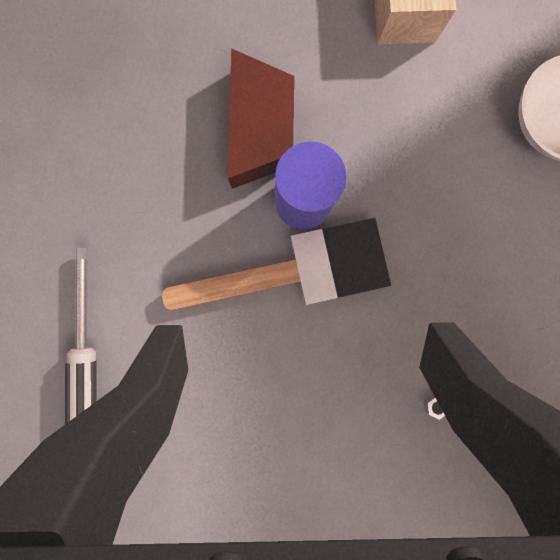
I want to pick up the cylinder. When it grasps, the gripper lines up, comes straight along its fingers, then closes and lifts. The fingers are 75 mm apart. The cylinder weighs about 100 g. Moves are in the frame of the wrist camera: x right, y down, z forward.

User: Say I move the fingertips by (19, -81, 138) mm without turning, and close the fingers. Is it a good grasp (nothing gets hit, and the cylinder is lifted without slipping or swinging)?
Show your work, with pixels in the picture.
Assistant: Open fingertips: (264, 194) and (373, 194)
Their height above the table: 58 mm
Way in: clear.
The fingers overlap it by 13 mm from their tips.
Width at the pads: 47 mm
Once gripped, the pads press on it about 5° from head-on.
Weight: about 100 g
Center of mass: (306, 190)
The pads can hold that.
Answer: Yes.
